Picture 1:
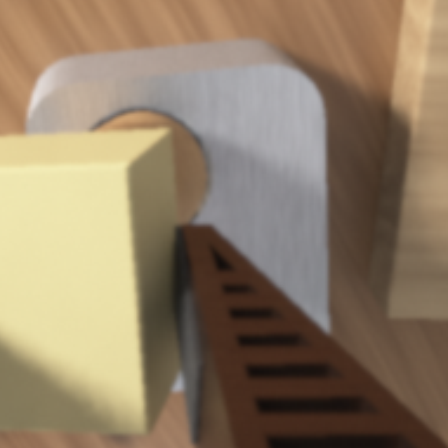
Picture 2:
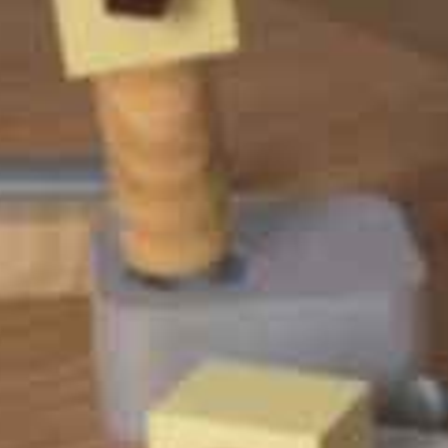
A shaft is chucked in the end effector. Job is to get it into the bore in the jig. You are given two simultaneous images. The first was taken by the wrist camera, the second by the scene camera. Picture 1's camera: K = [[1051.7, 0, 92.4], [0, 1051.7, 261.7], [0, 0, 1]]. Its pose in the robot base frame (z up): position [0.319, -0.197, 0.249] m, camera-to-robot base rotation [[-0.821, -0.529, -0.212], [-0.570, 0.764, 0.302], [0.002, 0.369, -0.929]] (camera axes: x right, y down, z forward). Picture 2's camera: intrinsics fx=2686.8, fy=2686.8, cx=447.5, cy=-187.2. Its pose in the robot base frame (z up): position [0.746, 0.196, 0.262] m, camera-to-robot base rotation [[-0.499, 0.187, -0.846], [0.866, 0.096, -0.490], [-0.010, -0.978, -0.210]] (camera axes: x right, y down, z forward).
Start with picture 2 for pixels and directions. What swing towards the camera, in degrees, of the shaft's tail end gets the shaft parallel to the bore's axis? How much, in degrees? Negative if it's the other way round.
-15
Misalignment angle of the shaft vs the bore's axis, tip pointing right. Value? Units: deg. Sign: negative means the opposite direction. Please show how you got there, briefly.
Tip at [178, 238]
50 mm back along its center line: [150, 55]
If it were straight, that would be at [172, 29]
The difference has a component of 21.6 px left
At about 4.51 px/mm, that's 21.6 / 4.51 = 4.8 mm
Its tail end leans asin(4.8 / 50) = 6° that way, so its tip points right
Final answer: +6
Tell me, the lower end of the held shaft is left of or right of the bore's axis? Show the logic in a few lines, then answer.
Tip at [178, 238], bore at [189, 266]
Gap along the axis ≈ 6.8 mm
Pushed straight in, it lands at [179, 266]
Its miss has a component of 9.7 px left
Scale that way ≈ 4.37 px/mm
Offset = 9.7 / 4.37 = 2.2 mm
Final answer: left
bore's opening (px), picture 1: [142, 176]
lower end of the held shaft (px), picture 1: [144, 175]
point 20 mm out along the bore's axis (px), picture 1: [146, 205]
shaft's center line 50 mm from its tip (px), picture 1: [80, 234]
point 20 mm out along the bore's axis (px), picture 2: [186, 184]
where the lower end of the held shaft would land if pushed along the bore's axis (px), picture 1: [142, 166]
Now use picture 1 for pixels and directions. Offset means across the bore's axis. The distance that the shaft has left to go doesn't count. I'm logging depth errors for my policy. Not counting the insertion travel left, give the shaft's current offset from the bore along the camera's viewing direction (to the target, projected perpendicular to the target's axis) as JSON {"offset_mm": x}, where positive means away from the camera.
{"offset_mm": -2.2}
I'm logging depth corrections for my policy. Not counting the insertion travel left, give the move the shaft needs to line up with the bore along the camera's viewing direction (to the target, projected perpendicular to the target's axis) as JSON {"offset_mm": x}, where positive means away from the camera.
{"offset_mm": 2.2}
